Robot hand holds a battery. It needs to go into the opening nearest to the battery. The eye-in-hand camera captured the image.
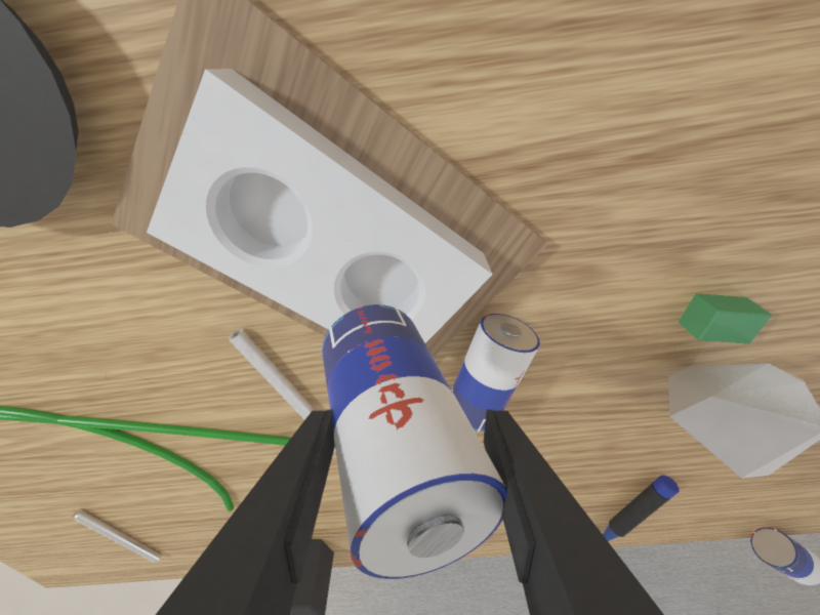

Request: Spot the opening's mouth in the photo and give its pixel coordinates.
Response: [379, 293]
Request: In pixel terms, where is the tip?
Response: [371, 346]
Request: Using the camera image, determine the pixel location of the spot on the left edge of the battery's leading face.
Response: [321, 348]
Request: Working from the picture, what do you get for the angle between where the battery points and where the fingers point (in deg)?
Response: 18.0°
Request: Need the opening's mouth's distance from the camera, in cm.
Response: 13.0 cm
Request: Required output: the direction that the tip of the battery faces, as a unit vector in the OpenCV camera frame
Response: [-0.28, -0.49, 0.83]
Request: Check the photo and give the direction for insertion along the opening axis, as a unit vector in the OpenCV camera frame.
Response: [-0.01, -0.55, 0.83]
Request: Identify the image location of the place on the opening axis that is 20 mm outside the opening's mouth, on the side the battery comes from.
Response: [376, 326]
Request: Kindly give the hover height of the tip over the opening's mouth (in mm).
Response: 35.6 mm
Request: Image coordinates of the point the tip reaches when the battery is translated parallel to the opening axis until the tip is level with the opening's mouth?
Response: [379, 280]
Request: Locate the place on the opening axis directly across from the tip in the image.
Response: [372, 360]
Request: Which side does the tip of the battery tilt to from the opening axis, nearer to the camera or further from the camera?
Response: further
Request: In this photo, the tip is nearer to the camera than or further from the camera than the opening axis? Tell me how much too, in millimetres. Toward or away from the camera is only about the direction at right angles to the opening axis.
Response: nearer, 5.1 mm
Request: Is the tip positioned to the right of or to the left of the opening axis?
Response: left
